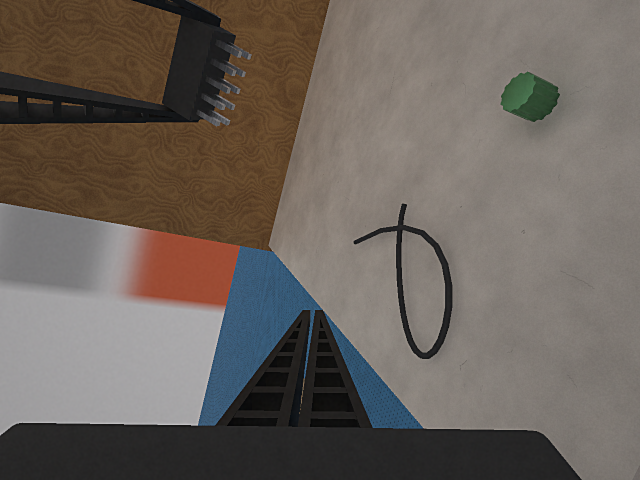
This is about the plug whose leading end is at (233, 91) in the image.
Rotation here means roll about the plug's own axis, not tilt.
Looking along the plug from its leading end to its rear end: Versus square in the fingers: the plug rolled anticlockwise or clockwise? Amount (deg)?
4.8° clockwise
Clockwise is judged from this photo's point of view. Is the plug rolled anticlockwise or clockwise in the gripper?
Clockwise
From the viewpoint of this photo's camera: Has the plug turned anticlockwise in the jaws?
No
